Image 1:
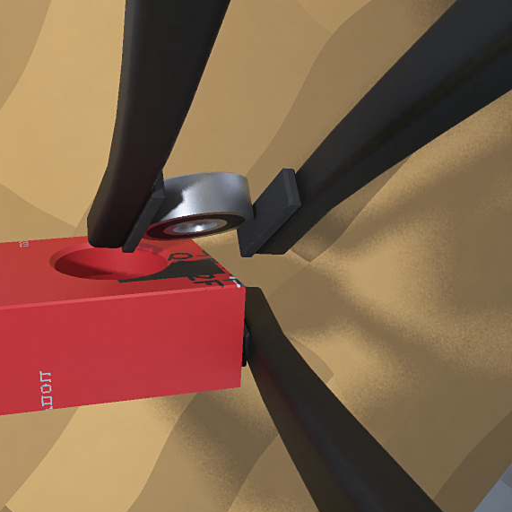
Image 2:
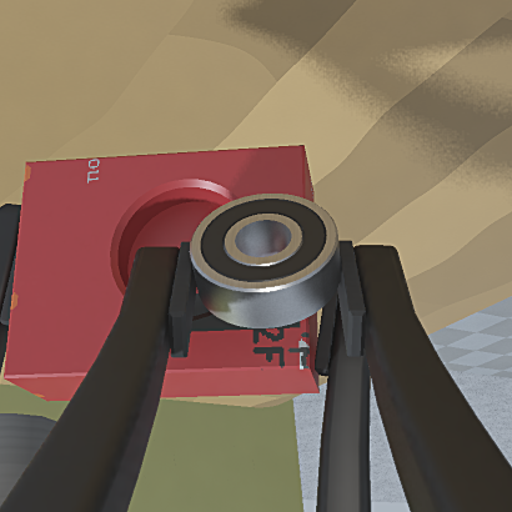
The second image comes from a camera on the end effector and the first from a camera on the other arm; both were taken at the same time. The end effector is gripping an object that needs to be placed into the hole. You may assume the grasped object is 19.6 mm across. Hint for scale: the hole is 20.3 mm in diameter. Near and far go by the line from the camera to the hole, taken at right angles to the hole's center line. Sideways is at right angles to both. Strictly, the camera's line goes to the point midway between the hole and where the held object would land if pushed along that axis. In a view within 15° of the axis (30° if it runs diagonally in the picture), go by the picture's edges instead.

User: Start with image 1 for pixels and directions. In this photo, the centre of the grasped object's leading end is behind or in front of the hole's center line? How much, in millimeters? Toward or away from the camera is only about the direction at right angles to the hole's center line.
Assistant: 3.2 mm in front
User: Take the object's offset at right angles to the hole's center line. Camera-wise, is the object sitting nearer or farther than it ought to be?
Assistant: nearer
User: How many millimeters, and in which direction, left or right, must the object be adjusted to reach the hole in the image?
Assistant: 14.7 mm, left
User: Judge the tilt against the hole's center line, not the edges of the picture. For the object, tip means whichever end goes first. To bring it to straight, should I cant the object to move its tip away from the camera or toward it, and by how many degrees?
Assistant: Tip away from the camera, 28°
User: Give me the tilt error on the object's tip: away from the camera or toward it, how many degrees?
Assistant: Toward the camera, 28°
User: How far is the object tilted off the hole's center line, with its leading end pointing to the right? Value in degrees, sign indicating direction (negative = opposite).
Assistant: +7
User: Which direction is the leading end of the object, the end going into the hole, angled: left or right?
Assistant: right
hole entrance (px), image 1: (110, 258)
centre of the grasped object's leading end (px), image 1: (195, 227)
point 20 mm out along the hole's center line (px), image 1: (108, 146)
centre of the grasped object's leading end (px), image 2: (268, 275)
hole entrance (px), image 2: (183, 248)
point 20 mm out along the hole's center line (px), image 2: (150, 195)
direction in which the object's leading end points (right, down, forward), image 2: [0.11, 0.78, 0.61]
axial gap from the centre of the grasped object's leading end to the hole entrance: 6.7 mm
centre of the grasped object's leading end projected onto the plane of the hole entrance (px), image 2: (274, 289)
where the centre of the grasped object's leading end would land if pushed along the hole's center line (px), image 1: (194, 264)
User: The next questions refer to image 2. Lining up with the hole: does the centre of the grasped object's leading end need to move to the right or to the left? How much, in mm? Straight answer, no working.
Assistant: 8.8 mm left
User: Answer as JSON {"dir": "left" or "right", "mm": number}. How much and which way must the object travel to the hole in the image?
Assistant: {"dir": "left", "mm": 8.8}
